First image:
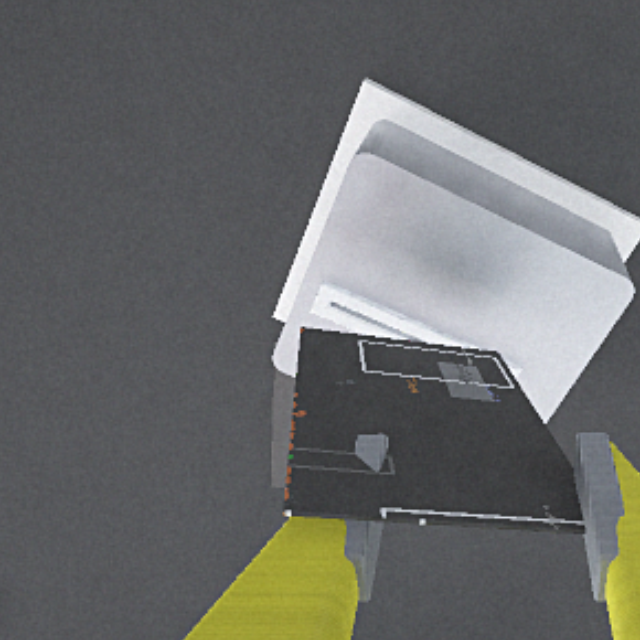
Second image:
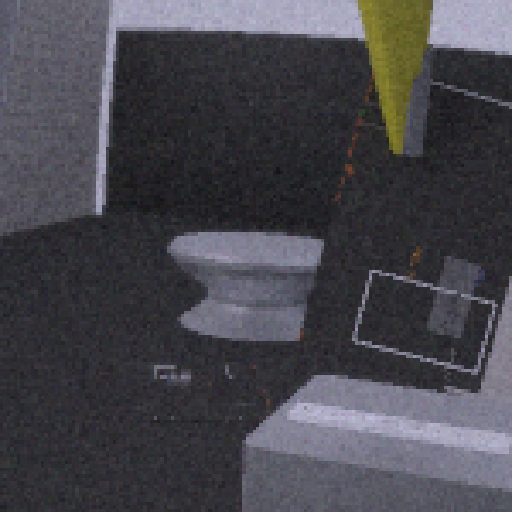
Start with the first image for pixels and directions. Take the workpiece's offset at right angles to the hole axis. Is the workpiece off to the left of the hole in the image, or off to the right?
It's off to the left.
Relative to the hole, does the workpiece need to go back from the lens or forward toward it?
Back from the lens, 7 mm.
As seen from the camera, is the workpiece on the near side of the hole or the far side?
near
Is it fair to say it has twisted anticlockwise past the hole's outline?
Yes
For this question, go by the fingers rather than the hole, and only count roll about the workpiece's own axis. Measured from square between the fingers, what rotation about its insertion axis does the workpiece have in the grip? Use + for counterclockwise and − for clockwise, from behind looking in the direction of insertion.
-13°
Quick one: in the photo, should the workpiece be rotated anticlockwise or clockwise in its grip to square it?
It should be rotated anticlockwise in its grip.
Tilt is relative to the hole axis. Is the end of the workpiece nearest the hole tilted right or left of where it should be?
left
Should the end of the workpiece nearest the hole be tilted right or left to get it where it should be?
right
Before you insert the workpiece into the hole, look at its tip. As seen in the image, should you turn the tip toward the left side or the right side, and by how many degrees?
The right side, 10 degrees
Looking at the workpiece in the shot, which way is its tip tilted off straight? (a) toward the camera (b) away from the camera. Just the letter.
b
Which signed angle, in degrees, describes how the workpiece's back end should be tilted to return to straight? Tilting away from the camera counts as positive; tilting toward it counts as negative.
+12°
